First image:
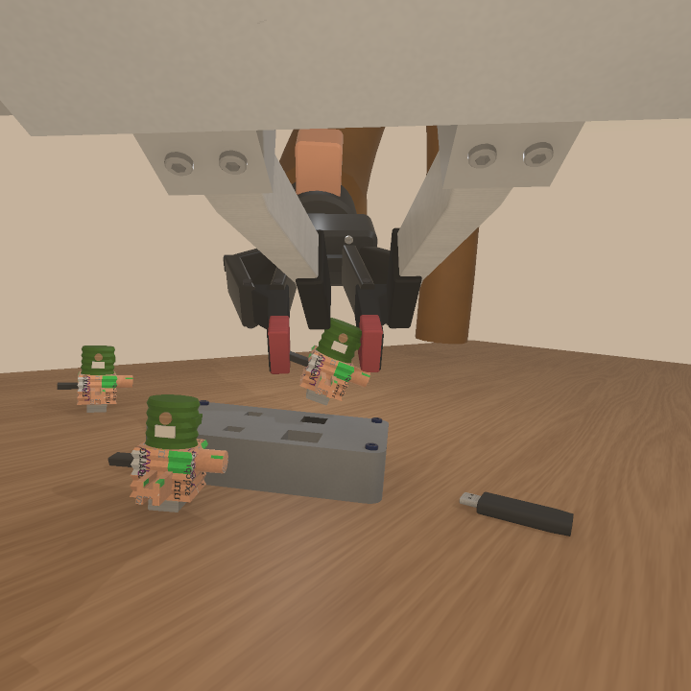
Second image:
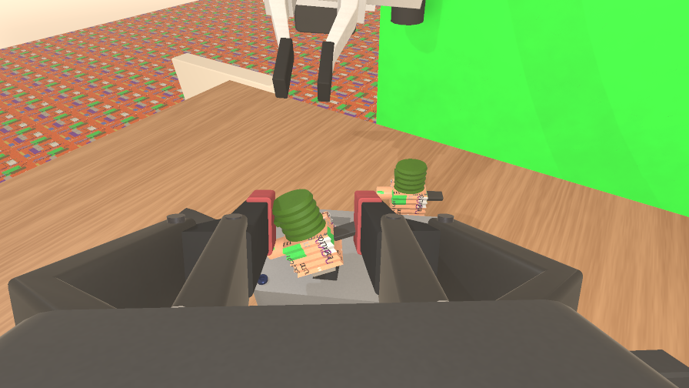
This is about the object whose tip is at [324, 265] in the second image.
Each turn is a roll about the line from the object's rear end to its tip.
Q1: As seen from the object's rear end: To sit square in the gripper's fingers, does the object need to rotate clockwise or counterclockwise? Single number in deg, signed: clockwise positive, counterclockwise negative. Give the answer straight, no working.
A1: -0.7
